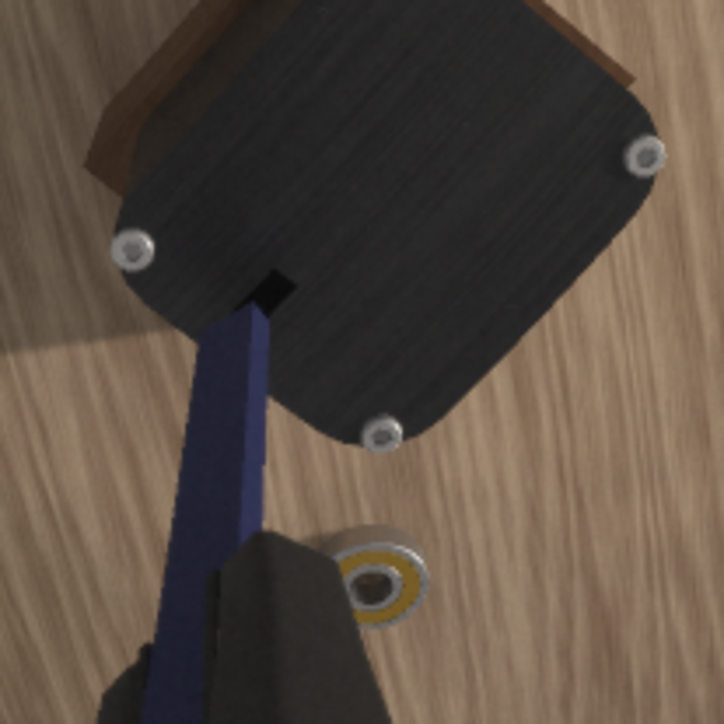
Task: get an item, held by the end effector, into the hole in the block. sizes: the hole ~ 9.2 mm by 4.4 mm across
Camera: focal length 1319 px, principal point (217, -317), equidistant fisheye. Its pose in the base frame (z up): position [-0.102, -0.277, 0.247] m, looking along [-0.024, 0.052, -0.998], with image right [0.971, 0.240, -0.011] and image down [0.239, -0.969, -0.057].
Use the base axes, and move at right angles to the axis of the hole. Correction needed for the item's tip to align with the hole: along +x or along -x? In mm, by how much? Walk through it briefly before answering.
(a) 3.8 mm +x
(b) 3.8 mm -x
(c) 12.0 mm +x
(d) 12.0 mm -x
Move right ≈ 4.1 mm, along [0.96, 0.27, 0.00]
Move farther from the camera ≈ -0.6 mm, along [0.27, -0.96, 0.00]
x: 4.1 × 0.96 + -0.6 × 0.27 = 3.8 mm
Answer: a

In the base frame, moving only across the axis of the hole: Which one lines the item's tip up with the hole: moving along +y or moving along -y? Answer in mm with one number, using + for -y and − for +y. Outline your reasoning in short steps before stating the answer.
Move right ≈ 4.1 mm, along [0.96, 0.27, 0.00]
Move farther from the camera ≈ -0.6 mm, along [0.27, -0.96, 0.00]
y: 4.1 × 0.27 + -0.6 × -0.96 = 1.7 mm
Answer: -1.7

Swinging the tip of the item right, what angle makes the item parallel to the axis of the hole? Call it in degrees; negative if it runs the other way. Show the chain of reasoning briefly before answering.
Tip at (234, 327)
50 mm back along its center line: (215, 538)
If it were straight, that would be at (234, 531)
The difference has a component of 19.6 px left
At about 10.4 px/mm, that's 19.6 / 10.4 = 1.9 mm
Its back end leans asin(1.9 / 50) = 2° that way, so its tip points right
Answer: -2

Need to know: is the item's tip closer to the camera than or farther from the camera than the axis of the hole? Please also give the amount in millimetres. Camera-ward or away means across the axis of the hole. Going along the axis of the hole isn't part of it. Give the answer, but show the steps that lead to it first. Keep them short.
Tip at (234, 327), hole at (264, 299)
Gap along the axis ≈ 7.7 mm
Pushed straight in, it lands at (234, 304)
Its miss has a component of 3.7 px farther from the camera
Scale that way ≈ 6.48 px/mm
Offset = 3.7 / 6.48 = 0.6 mm
Answer: farther, 0.6 mm

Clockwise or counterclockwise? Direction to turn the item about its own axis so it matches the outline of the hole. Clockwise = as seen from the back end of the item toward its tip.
counterclockwise

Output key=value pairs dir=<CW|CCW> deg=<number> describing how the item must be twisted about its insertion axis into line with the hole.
dir=CCW deg=15

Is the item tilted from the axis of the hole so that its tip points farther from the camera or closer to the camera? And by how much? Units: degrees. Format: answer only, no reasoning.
closer, 1 deg

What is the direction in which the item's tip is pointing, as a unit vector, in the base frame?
[0.03, 0.03, -1.00]

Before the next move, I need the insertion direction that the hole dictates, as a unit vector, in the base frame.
[0.00, 0.00, -1.00]

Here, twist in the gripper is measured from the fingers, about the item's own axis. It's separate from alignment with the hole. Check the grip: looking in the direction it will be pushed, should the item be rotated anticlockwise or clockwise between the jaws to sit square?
It should be rotated anticlockwise between the jaws.

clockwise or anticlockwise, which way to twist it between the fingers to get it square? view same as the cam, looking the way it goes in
anticlockwise
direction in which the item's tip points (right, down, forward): [0.05, 0.04, 1.00]
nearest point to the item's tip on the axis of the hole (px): (265, 322)
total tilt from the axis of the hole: 2 deg
